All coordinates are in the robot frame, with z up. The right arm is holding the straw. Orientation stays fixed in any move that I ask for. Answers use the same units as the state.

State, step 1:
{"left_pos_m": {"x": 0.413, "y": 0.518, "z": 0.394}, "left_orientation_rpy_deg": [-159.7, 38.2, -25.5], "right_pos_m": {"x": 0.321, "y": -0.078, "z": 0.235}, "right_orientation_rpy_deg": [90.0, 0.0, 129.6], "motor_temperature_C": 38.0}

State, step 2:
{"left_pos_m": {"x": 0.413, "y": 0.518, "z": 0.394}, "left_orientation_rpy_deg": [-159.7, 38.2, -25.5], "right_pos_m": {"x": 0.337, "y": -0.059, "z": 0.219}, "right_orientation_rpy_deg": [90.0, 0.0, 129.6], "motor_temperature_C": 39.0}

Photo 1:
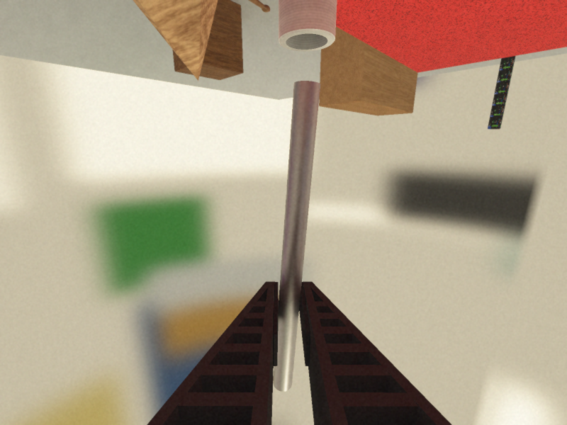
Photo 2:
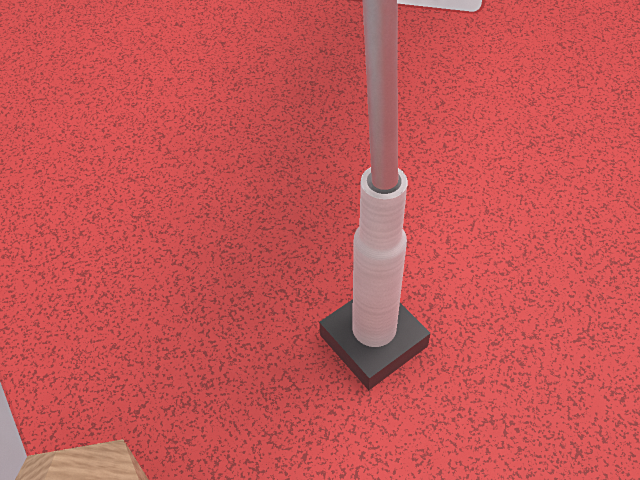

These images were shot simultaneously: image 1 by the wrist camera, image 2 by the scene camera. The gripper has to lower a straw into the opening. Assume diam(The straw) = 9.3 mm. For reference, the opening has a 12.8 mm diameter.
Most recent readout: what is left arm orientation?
[-159.7, 38.2, -25.5]
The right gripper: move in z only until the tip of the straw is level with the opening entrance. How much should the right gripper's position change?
{"x": 0.000, "y": 0.000, "z": -0.010}
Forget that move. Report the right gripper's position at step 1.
{"x": 0.321, "y": -0.078, "z": 0.235}
